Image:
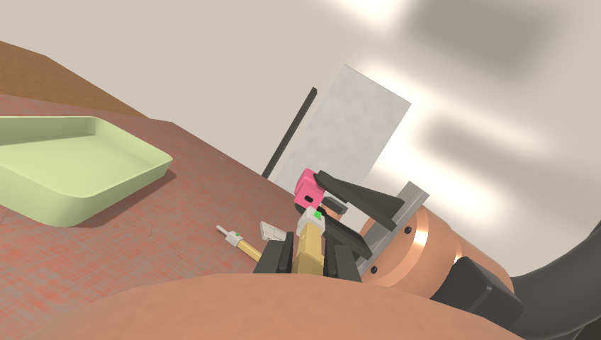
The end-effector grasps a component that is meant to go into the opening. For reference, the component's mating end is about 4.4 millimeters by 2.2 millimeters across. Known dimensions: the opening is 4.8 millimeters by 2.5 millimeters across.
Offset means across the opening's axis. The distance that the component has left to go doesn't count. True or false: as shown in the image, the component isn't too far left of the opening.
True
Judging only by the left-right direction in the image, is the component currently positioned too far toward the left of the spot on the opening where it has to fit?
No
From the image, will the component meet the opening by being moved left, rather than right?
Yes
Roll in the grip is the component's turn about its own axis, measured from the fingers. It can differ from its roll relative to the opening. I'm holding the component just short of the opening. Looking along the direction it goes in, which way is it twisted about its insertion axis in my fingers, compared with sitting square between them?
Clockwise
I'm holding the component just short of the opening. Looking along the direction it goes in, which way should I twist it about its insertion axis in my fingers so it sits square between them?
Counterclockwise
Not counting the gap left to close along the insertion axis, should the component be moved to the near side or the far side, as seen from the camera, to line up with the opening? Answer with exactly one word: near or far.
far
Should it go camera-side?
No.
